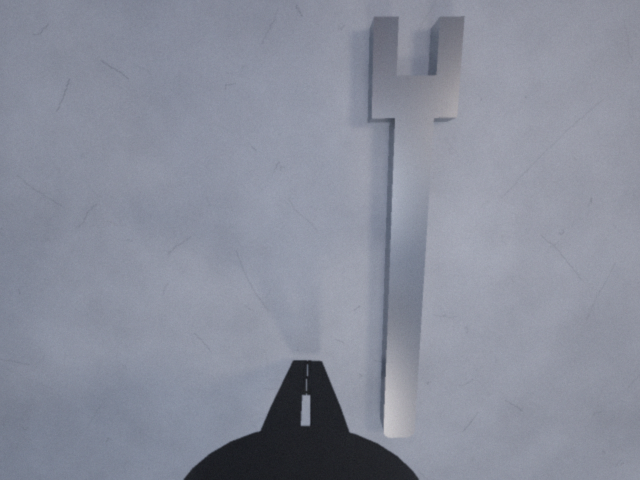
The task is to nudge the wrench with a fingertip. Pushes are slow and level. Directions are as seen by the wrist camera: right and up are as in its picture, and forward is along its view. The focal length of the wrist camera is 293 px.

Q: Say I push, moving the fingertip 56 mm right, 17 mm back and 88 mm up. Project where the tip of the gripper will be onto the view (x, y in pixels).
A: [422, 193]

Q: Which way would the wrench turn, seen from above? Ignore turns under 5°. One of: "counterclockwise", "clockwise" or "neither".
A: neither
